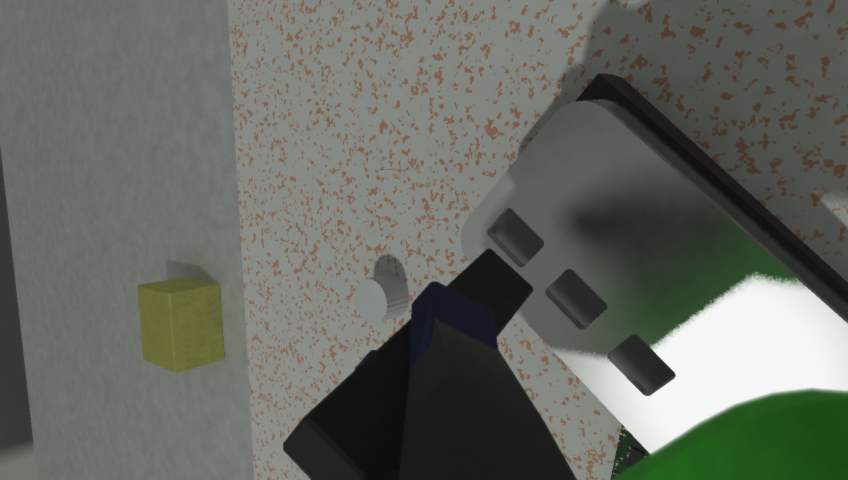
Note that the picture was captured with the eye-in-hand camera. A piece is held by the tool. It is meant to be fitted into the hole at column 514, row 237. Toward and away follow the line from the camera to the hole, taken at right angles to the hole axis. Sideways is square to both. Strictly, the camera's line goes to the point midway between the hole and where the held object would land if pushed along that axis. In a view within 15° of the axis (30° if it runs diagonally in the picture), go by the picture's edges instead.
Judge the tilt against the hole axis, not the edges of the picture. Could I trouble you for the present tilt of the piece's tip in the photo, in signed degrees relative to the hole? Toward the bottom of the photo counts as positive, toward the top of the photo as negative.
-8°

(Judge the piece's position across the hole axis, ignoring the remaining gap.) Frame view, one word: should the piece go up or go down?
up

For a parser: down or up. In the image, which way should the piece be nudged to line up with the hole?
up

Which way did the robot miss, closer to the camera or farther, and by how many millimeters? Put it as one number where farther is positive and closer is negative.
-8 mm
